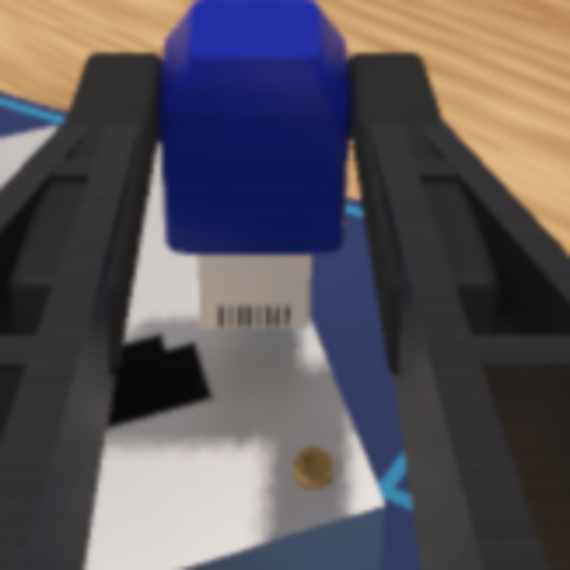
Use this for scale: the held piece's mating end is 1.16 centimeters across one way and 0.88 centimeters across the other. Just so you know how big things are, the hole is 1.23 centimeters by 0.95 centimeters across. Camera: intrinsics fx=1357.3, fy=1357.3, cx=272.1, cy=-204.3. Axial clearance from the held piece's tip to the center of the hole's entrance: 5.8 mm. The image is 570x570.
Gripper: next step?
Roll the held piece 16.9 degrees counterclockwise, as seen from its tail end. Shift the held piece 12.0 mm left and 4.6 mm towards the camera. Then push it straight in.
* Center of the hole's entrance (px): (147, 385)
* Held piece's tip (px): (254, 303)
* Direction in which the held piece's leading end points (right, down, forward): [-0.01, 0.85, 0.52]
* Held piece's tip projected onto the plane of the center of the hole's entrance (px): (255, 338)
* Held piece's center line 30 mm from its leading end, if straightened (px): (248, 98)
